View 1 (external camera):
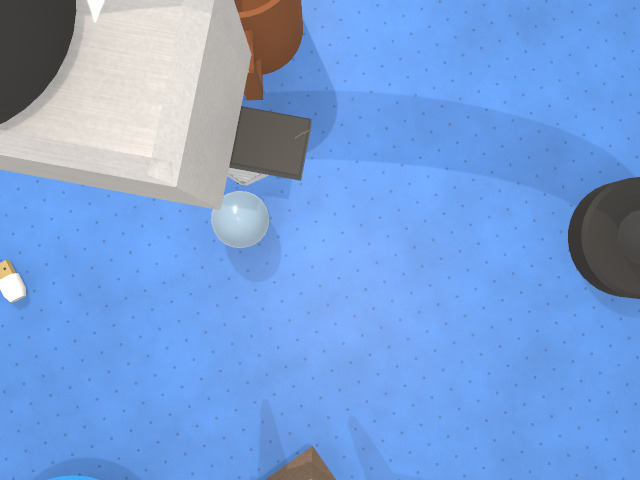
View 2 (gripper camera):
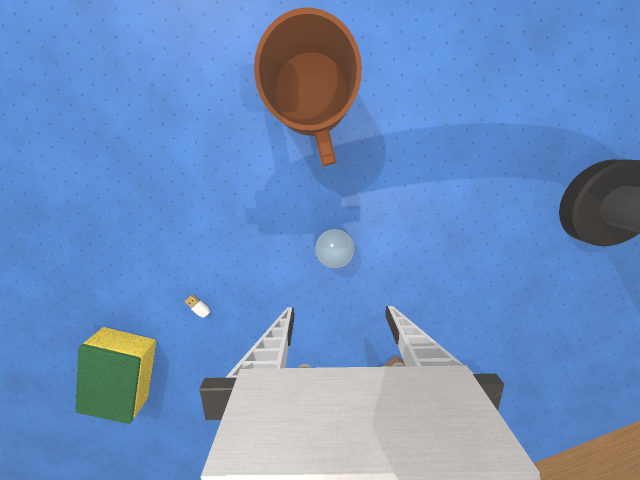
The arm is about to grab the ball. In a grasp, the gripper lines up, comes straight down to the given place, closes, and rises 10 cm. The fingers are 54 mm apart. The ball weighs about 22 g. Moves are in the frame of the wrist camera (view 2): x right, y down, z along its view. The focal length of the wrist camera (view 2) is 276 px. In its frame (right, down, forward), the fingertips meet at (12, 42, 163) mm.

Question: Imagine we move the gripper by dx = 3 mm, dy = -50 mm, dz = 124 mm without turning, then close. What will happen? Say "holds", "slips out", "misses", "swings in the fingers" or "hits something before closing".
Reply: slips out

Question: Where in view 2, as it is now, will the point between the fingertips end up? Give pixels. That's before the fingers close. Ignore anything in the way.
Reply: (334, 232)
